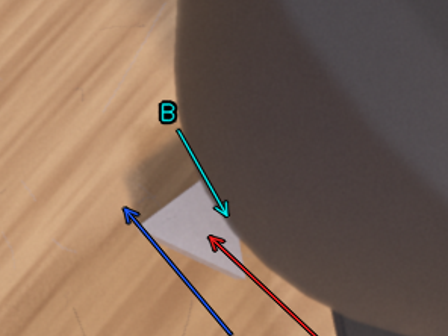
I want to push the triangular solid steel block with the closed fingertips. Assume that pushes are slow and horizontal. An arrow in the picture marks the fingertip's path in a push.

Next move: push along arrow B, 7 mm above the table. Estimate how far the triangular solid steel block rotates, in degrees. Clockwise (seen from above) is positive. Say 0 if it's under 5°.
57
